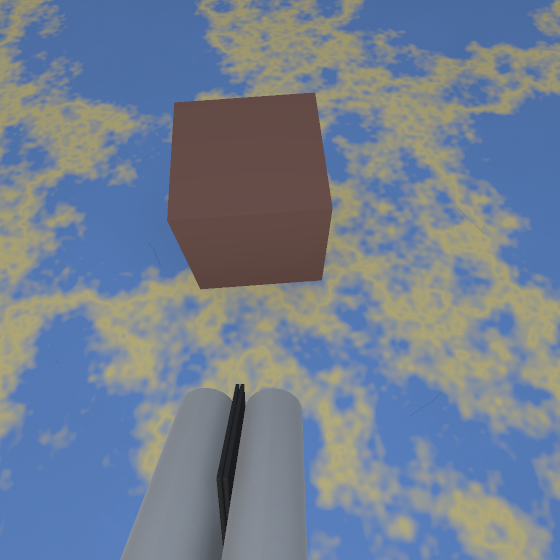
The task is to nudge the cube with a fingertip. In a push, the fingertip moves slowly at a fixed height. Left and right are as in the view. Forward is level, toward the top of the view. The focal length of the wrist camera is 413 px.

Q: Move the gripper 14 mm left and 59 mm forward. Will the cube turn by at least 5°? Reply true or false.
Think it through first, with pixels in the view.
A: The push goes from [242, 432] to [198, 197].
In the view, it goes mostly up.
The center of mass is at [253, 198]. Projected to the push's height, it's at [248, 163].
The push's line passes left of the center of mass.
Pushing up, left of the center of mass, turns it clockwise.
Answer: true
